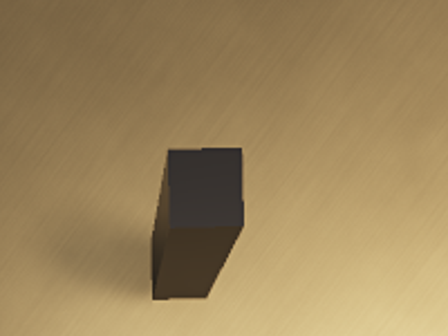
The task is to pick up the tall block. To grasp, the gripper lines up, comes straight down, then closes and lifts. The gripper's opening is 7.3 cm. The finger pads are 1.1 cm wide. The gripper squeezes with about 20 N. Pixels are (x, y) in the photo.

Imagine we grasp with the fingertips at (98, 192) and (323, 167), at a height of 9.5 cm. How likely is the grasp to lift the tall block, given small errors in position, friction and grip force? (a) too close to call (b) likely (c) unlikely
c
